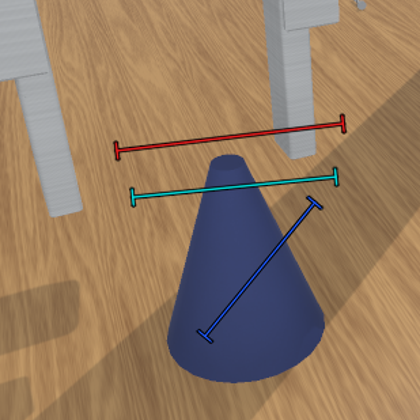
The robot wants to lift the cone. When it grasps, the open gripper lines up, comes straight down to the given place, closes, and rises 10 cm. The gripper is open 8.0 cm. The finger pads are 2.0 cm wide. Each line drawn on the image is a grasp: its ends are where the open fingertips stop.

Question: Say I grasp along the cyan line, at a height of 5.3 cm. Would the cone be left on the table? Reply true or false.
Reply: true
